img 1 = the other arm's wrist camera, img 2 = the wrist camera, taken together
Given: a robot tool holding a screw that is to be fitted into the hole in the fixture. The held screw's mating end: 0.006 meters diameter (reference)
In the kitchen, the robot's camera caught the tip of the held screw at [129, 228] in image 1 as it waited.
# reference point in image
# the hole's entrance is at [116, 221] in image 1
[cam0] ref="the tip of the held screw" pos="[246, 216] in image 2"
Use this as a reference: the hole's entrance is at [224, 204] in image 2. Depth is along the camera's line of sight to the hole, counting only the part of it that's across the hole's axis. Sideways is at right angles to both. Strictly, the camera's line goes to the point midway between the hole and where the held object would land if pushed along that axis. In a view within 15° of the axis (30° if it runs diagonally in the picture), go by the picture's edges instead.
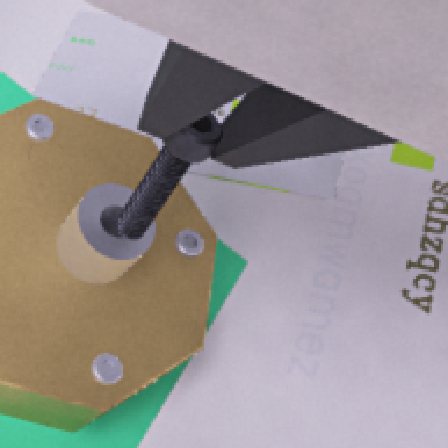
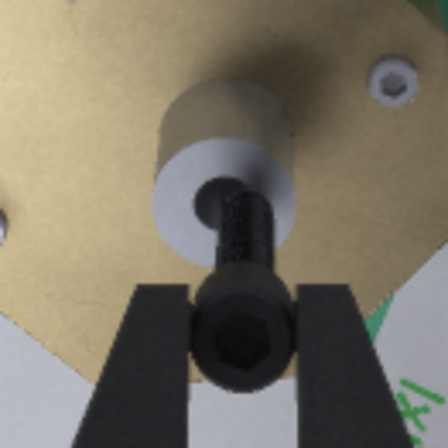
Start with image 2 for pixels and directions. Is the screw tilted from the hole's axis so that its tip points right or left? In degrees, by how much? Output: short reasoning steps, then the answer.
Tip at [246, 216]
20 mm back along its center line: [243, 293]
If it were straight, that would be at [246, 344]
The difference has a component of 3.1 px left
At about 10.78 px/mm, that's 3.1 / 10.78 = 0.3 mm
Its rear end leans asin(0.3 / 20) = 1° that way, so its tip points right
Answer: right, 1 deg
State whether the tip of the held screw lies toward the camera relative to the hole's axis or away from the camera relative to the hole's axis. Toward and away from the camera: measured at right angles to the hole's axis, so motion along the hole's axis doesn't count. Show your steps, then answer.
Image 2: tip at [246, 216], hole at [224, 204]
Image 1: tip at [129, 228], hole at [116, 221]
Let g be the gap along the axis, d the offset away from image 2's camera, and s the offset to the right in image 2
s ≈ 2.4 mm
In image 2 it looks 1.1 mm out along the axis: 0.55 g + 0.84 d - 0.01 s = 1.1
In image 1 it looks 0.6 mm out along the axis: 0.53 g - 0.78 d + 0.34 s = 0.6
Solving: g = 0.8 mm, d = 0.8 mm
Answer: away
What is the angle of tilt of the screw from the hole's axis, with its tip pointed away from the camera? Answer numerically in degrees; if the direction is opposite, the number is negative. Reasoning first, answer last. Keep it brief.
If it were straight, the screw would be seen about 33° from end-on
It's seen about 19° from end-on
Its rear end leans 33 - 19 = 14° toward the camera, so its tip points away from the camera
Answer: 14
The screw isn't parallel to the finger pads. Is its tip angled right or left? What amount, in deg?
right, 1 deg
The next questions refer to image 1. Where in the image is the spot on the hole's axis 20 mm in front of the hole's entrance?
[158, 174]
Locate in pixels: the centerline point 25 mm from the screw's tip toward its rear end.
[187, 140]
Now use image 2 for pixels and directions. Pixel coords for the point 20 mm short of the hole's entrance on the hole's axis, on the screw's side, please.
[220, 330]
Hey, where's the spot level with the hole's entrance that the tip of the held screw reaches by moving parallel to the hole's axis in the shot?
[246, 211]
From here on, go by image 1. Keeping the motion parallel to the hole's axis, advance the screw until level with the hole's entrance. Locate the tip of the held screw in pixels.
[127, 229]
